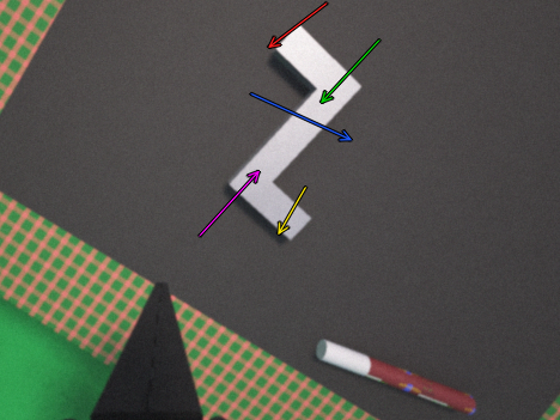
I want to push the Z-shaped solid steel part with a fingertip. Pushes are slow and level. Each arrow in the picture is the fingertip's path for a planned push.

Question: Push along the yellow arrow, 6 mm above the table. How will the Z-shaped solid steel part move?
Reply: It slides, and turns clockwise by about 10° (seen from above).
